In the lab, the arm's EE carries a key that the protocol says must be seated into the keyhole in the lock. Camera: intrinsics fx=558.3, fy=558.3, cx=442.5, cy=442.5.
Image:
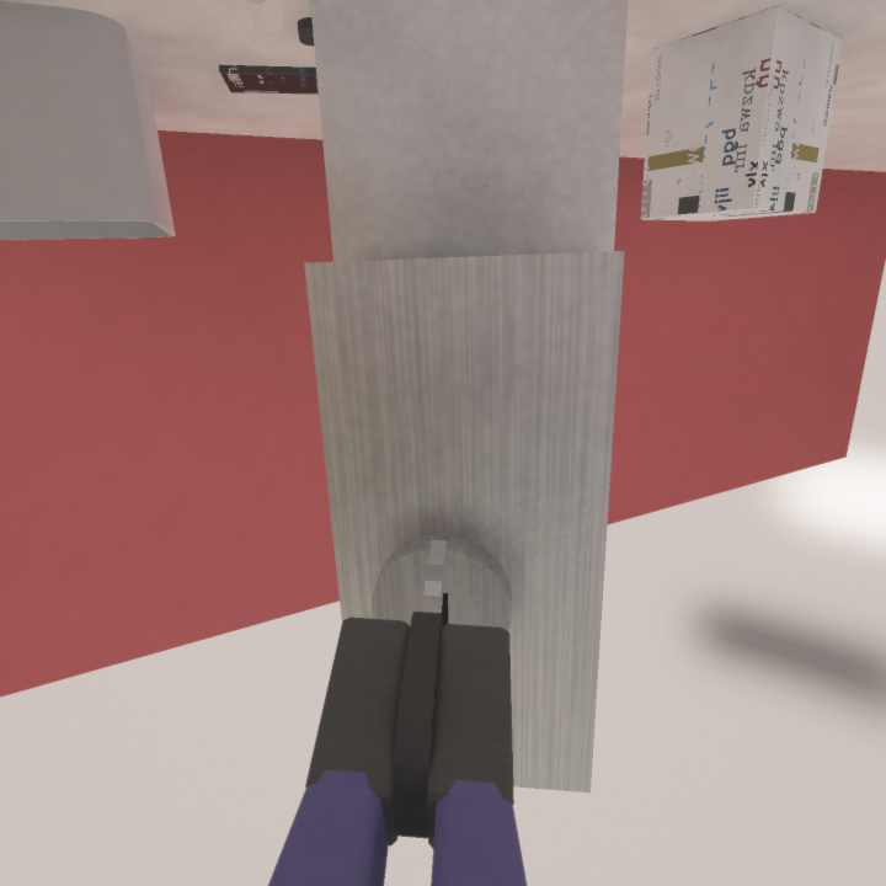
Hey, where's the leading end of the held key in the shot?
(438, 545)
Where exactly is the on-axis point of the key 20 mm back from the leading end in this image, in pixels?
(428, 644)
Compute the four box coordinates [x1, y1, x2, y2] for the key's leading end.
[431, 539, 446, 551]
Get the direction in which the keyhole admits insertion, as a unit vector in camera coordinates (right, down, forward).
[0.12, -0.31, 0.94]
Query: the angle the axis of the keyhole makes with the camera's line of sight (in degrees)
35.6
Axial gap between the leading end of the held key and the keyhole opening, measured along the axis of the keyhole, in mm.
4.8 mm
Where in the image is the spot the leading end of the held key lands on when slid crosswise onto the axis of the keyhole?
(437, 628)
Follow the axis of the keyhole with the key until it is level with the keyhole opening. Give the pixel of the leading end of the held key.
(442, 532)
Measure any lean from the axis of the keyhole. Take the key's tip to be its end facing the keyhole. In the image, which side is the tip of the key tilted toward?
Left
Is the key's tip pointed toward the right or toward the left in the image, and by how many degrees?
Toward the left, 5.3°
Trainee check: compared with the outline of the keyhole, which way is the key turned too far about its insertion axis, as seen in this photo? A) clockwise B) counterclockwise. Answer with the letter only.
A
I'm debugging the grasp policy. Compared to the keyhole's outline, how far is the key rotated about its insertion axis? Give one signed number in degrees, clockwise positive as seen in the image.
4.5°
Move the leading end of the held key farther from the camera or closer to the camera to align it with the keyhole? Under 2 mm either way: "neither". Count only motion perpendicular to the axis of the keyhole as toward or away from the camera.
farther
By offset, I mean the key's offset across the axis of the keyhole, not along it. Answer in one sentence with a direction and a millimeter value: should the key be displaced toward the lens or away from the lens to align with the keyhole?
It should be displaced 15.8 mm away from the lens.
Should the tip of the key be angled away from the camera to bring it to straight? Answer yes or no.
yes
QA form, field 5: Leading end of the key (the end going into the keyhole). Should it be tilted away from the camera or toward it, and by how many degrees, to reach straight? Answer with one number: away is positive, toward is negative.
11.2°
